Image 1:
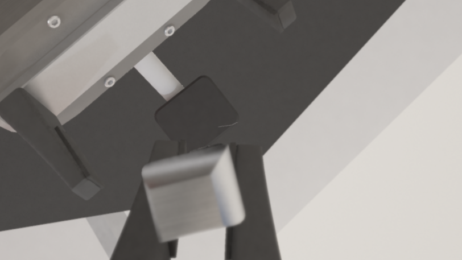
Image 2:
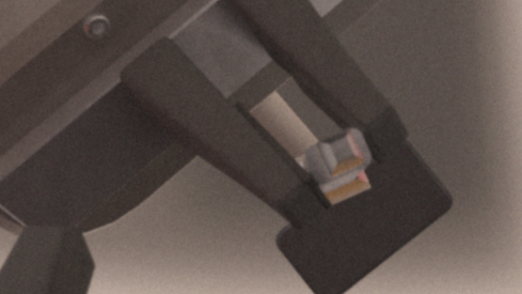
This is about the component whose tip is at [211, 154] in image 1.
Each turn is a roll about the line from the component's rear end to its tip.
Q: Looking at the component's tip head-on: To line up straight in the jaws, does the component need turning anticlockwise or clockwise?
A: Anticlockwise

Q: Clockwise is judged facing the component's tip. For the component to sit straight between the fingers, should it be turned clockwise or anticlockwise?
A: Anticlockwise

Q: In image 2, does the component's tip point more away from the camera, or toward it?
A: Toward
